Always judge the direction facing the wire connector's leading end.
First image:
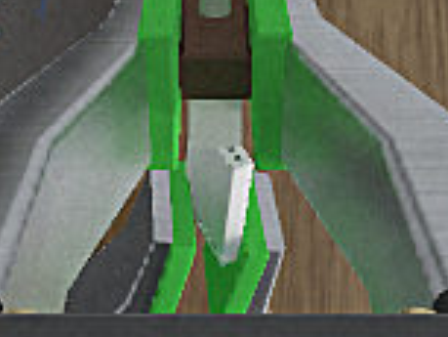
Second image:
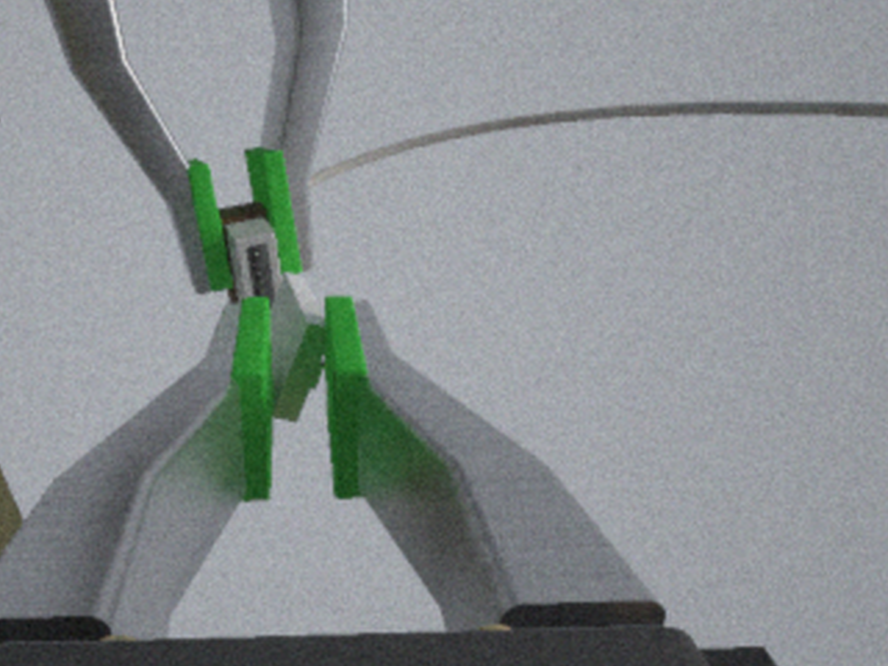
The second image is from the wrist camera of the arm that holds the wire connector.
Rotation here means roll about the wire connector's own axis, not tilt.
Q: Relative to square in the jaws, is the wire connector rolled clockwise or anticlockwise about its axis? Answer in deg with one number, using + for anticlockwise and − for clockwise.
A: 21
